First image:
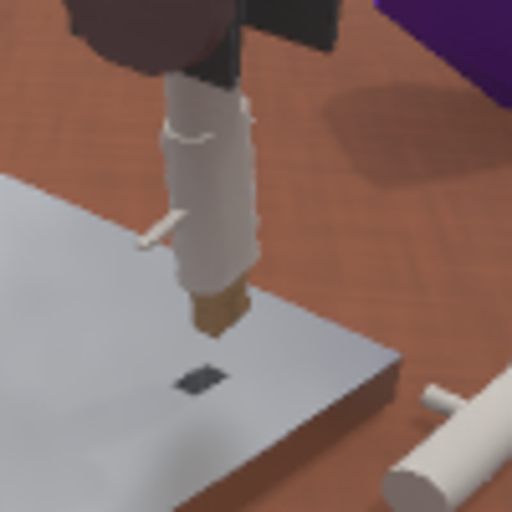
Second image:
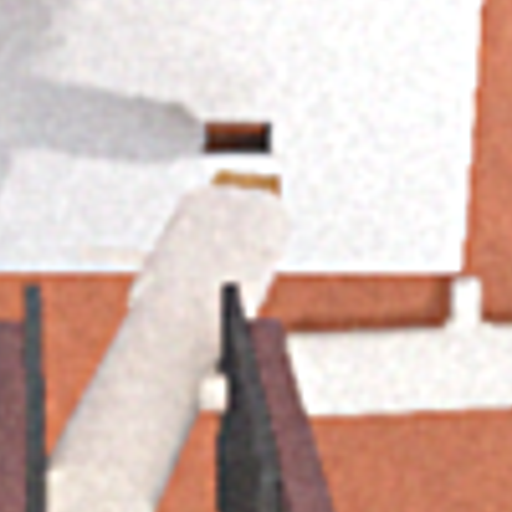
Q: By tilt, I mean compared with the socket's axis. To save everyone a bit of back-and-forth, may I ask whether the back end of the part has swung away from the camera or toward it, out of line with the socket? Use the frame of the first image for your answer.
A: Toward
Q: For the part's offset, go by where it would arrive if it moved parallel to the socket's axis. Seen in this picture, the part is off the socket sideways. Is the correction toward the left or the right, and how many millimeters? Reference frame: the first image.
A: Toward the left, 1.5 mm
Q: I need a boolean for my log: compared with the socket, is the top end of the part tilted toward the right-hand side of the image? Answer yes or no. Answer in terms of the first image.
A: no
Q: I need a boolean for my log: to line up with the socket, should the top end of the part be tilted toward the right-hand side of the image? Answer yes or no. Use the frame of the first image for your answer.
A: yes
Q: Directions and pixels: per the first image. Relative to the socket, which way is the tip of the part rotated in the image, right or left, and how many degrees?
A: Right, 8 degrees
